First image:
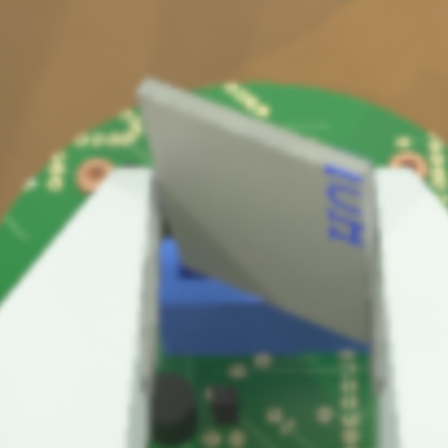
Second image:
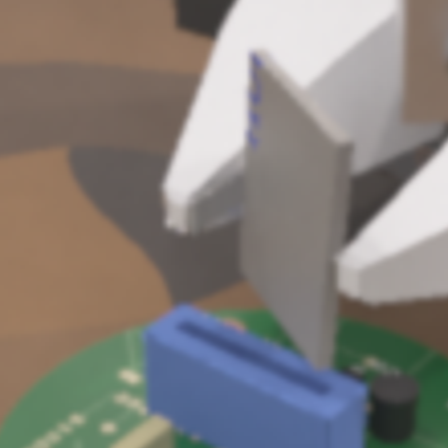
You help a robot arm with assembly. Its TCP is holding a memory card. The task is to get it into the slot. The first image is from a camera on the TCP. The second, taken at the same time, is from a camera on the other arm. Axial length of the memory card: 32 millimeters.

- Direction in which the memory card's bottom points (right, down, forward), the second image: [-0.06, 0.73, 0.68]
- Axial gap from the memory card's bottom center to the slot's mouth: 3 mm

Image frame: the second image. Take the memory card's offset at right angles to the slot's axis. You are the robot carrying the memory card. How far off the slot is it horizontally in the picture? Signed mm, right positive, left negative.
+4 mm
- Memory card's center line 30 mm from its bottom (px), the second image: (298, 108)
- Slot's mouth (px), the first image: (281, 268)
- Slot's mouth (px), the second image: (252, 357)
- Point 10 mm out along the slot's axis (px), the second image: (252, 292)

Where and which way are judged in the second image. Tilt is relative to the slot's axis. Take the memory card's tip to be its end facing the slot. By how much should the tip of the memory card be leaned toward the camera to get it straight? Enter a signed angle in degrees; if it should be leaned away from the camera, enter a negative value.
1.6°

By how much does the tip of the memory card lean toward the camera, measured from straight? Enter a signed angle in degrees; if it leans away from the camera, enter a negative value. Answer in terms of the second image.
-1.6°
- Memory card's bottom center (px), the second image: (283, 317)
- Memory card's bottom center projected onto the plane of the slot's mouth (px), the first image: (276, 311)

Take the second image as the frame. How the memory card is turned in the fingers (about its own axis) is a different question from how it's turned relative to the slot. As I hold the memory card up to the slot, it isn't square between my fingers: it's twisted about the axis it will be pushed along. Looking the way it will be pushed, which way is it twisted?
Clockwise

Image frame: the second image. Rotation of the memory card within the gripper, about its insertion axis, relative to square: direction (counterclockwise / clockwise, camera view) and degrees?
clockwise, 28.3°
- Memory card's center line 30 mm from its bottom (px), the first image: (251, 138)

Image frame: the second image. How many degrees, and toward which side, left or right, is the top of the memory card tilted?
2.2 degrees, right

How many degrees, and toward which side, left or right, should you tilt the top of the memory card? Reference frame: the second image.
2.2 degrees, left
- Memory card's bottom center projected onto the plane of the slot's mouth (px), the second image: (283, 338)

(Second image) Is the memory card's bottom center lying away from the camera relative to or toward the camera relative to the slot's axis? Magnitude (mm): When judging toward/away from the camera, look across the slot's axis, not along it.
Away, 4 mm

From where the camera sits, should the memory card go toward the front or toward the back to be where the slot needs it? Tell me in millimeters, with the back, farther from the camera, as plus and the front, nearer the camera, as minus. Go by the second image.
-4 mm
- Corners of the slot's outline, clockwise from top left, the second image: (173, 328), (185, 319), (335, 387), (323, 397)
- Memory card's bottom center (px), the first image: (275, 297)
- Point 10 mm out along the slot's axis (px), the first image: (279, 221)

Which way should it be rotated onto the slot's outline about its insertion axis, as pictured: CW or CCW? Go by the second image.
CCW

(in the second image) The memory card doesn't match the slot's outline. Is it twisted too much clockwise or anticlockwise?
clockwise
